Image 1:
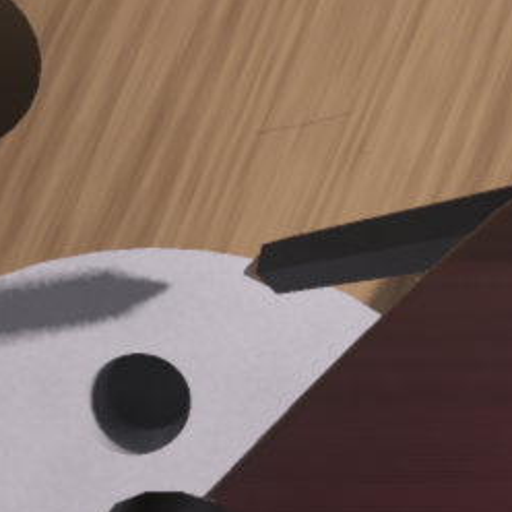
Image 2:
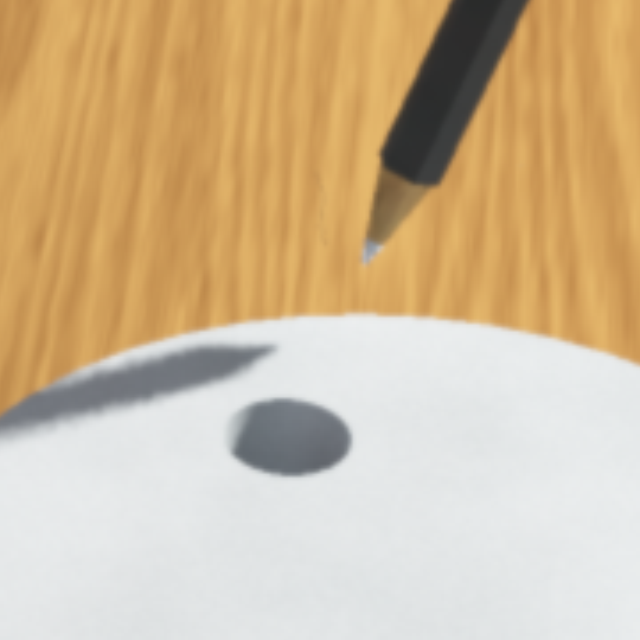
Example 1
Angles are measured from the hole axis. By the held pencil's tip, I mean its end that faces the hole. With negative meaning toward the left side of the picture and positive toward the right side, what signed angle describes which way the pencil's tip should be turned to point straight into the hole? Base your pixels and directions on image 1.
+22°
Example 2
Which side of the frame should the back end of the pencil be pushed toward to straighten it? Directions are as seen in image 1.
Left
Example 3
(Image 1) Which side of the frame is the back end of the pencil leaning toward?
Right
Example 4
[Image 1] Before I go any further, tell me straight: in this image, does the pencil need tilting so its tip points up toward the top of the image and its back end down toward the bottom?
Yes
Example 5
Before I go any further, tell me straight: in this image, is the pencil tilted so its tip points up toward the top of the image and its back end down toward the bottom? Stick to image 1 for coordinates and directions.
No
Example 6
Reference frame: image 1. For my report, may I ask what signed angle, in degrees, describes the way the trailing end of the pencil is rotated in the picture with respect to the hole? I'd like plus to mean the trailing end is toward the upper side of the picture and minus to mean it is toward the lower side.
+4°
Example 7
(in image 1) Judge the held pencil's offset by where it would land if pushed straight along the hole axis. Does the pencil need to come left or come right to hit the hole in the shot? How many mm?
Left, 13.4 mm
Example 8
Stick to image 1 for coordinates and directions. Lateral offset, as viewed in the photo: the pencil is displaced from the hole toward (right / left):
Right
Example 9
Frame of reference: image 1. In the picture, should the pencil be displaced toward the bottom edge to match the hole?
Yes
